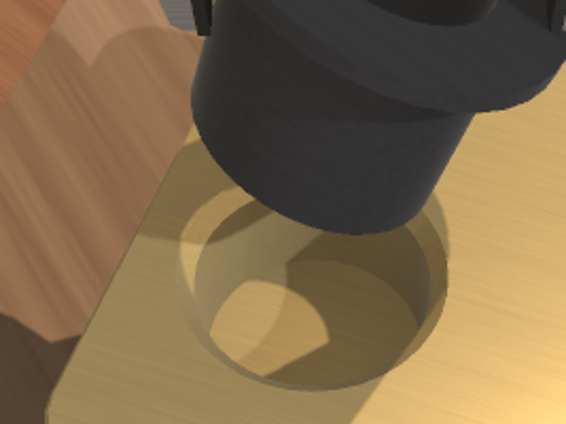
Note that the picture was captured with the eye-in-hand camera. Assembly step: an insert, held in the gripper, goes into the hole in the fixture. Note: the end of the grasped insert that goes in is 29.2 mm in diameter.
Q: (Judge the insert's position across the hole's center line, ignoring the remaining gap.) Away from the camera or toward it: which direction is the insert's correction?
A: Toward the camera.

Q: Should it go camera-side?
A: Yes.

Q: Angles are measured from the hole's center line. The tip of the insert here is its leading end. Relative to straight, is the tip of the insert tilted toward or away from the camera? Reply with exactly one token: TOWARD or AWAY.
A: TOWARD

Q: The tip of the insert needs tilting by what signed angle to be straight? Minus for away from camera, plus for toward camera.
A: -5°

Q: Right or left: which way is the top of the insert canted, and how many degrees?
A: Right, 20 degrees

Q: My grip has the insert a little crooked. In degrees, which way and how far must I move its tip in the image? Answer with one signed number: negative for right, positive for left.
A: -20°

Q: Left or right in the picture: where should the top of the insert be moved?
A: Left

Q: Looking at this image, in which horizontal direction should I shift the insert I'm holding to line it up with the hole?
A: To the left.
